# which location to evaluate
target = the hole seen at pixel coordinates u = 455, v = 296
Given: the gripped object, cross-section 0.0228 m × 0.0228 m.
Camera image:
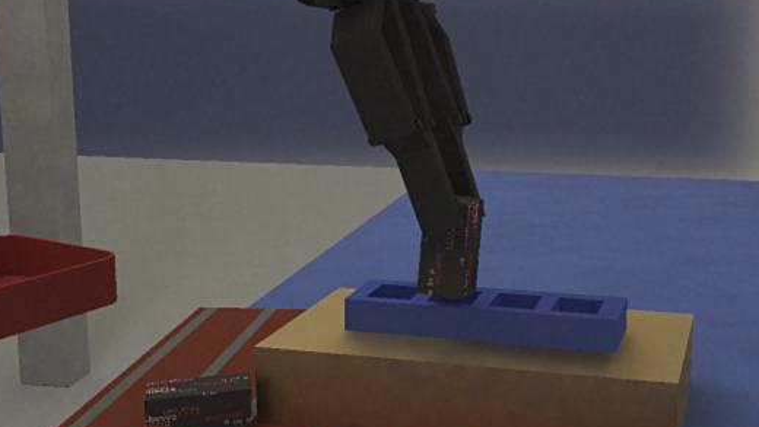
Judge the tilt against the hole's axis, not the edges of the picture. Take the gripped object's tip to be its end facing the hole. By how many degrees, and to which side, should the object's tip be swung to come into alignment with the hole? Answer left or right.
5 degrees, right

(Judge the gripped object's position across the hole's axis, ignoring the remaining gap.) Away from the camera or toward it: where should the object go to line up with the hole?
Away from it

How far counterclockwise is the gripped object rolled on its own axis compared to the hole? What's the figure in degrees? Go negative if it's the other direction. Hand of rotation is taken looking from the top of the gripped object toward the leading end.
-5

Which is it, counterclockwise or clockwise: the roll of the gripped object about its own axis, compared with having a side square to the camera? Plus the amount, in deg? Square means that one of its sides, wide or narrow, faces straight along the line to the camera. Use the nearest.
Clockwise, 21°

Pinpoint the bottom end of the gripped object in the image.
[446, 291]

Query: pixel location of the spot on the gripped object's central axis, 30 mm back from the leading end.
[451, 233]

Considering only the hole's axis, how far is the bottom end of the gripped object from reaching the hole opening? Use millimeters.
7 mm

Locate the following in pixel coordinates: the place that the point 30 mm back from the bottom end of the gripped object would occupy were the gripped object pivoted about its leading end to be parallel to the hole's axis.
[446, 233]
